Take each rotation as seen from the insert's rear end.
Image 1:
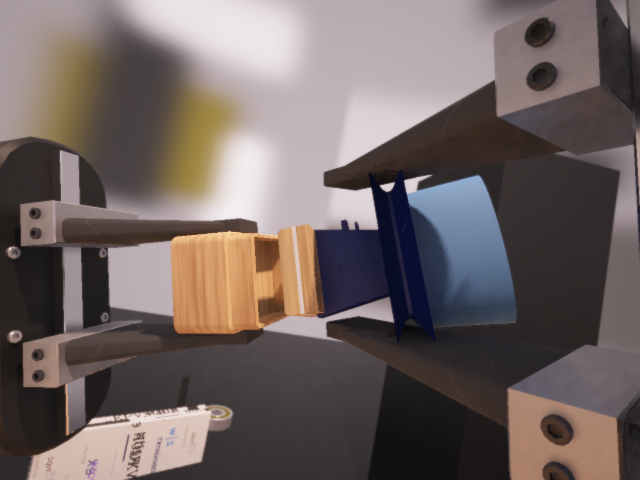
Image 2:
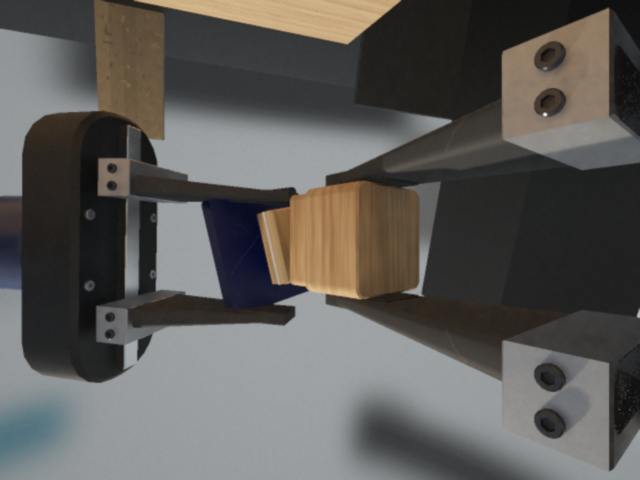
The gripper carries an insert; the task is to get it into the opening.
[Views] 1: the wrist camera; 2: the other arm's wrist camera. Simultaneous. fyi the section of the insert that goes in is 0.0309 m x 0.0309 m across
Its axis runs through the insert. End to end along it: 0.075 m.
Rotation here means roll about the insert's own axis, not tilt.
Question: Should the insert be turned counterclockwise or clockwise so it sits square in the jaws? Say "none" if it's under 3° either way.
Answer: Counterclockwise
